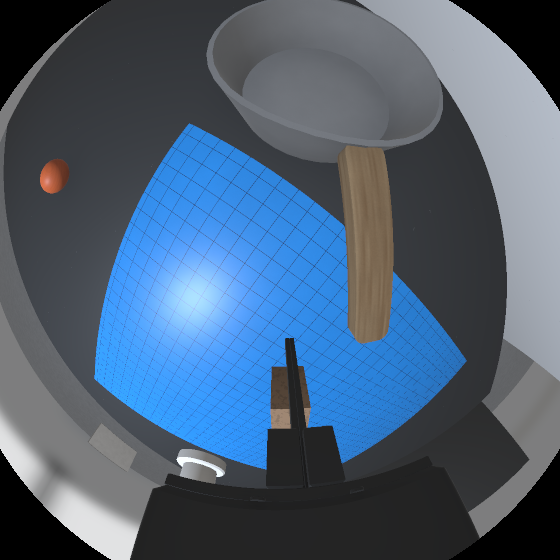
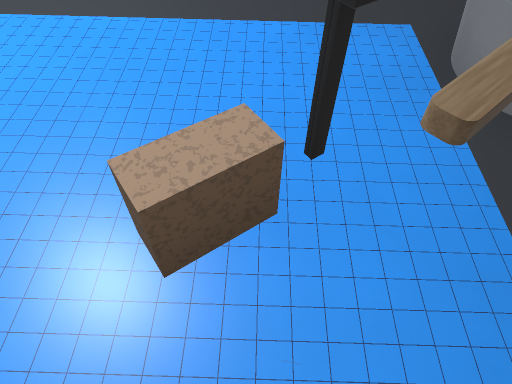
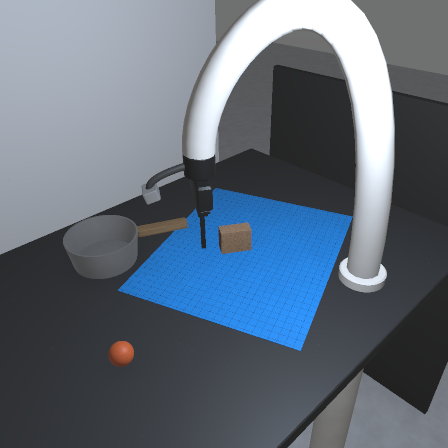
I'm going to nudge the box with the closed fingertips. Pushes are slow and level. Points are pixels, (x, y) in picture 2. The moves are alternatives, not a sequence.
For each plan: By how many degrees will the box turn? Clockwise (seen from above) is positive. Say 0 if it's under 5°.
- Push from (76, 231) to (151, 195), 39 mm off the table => 0
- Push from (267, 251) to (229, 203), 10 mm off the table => -20
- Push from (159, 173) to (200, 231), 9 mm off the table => -28
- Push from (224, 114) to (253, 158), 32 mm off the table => 23
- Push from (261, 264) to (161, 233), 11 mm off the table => 27
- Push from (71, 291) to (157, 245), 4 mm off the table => 0
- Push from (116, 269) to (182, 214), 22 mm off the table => 0
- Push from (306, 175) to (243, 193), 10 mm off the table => 0
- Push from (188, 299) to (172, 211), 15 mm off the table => 31
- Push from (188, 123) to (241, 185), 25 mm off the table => 34
